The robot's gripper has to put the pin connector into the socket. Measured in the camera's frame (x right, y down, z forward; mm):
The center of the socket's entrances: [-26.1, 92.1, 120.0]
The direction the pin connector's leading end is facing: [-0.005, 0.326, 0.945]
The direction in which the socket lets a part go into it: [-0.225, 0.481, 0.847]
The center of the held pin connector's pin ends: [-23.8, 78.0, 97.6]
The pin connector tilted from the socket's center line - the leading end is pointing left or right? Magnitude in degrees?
12° right
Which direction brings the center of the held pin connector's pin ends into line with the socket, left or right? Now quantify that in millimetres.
4 mm right
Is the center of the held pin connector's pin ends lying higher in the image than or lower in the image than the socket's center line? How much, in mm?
1 mm higher
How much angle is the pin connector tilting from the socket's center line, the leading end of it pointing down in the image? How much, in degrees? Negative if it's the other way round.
-11
